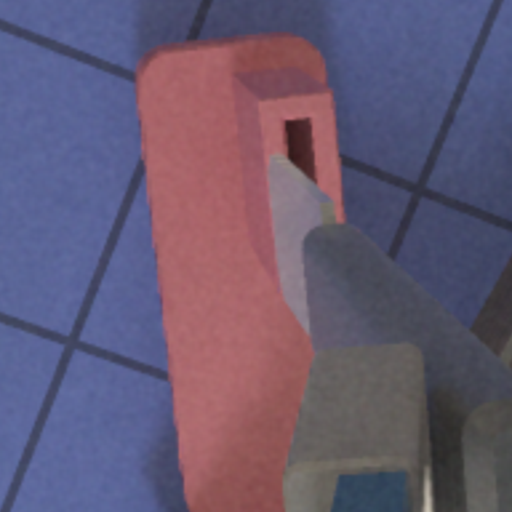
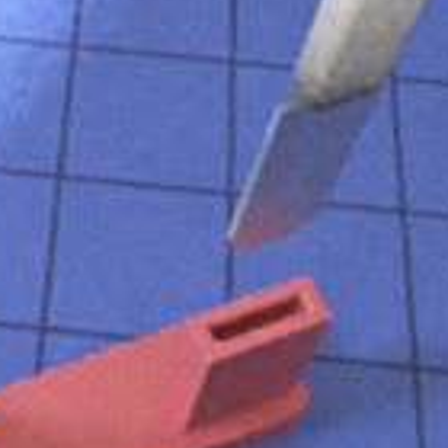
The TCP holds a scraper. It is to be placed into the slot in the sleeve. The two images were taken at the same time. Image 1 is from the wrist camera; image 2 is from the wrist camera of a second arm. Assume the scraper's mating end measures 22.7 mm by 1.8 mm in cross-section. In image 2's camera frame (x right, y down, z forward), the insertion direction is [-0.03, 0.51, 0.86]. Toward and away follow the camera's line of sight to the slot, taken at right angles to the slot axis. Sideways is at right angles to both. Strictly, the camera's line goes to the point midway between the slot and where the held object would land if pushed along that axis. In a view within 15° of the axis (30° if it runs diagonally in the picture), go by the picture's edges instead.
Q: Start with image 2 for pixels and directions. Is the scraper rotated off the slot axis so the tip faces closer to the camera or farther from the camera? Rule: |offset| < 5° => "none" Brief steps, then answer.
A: If it were straight, the scraper would be seen about 34° from end-on
It's seen about 33° from end-on
Its tail end leans 34 - 33 = 1° closer to the camera, so its tip points farther from the camera
=> none
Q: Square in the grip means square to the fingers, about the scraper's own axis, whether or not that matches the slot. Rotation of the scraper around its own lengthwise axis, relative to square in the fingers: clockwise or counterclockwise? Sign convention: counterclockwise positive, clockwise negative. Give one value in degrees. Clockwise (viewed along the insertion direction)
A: 0
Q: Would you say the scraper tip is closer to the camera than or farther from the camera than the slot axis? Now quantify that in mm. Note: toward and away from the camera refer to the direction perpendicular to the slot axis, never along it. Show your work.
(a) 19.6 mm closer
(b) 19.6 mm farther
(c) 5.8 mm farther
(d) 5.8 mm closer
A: Image 2: tip at [266, 241], slot at [260, 317]
Image 1: tip at [275, 218], slot at [305, 192]
Let g be the gap along the axis, d the offset away from image 2's camera, and s the offset to the right in image 2
s ≈ -5.6 mm
In image 2 it looks 16.5 mm out along the axis: 0.5 g + 0.86 d + 0.02 s = 16.5
In image 1 it looks -0.1 mm out along the axis: 0.21 g - 0.97 d - 0.12 s = -0.1
Solving: g = 23.2 mm, d = 5.8 mm
=> c
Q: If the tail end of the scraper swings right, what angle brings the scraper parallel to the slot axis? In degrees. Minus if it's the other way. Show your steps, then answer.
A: Tip at [266, 241]
50 mm back along its center line: [326, 107]
If it were straight, that would be at [322, 104]
The difference has a component of 4.6 px right
At about 5.4 px/mm, that's 4.6 / 5.4 = 0.9 mm
Its tail end leans asin(0.9 / 50) = 1° that way, so its tip points left
=> -1
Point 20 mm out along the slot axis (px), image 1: [323, 212]
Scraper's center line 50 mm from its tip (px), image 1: [329, 282]
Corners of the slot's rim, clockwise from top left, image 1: [285, 120], [311, 117], [325, 263], [300, 266]
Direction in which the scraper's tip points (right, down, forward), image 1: [-0.19, -0.19, 0.96]
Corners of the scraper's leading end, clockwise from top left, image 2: [237, 249], [293, 230], [295, 233], [239, 252]
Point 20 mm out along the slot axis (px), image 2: [278, 277]
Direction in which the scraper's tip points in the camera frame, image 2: [-0.04, 0.49, 0.87]
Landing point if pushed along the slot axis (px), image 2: [246, 289]
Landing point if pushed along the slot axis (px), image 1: [258, 195]
